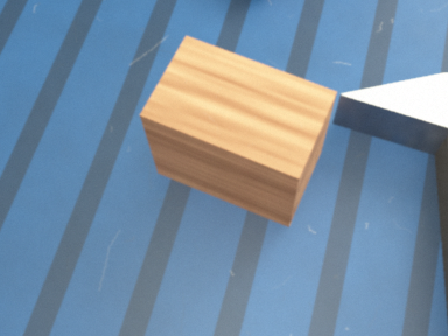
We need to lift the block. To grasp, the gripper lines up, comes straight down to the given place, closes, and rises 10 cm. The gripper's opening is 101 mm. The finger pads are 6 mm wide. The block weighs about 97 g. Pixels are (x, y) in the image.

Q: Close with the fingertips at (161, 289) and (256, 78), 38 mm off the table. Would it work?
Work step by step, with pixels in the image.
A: Way in: clear.
The fingers overlap it by 19 mm from their tips.
Width at the pads: 41 mm
Once gripped, the pads press on it head-on.
Weight: about 97 g
Center of mass: (239, 136), 2 mm horizontally from the middle of where it's gripped
The pads can hold that.
Answer: Yes
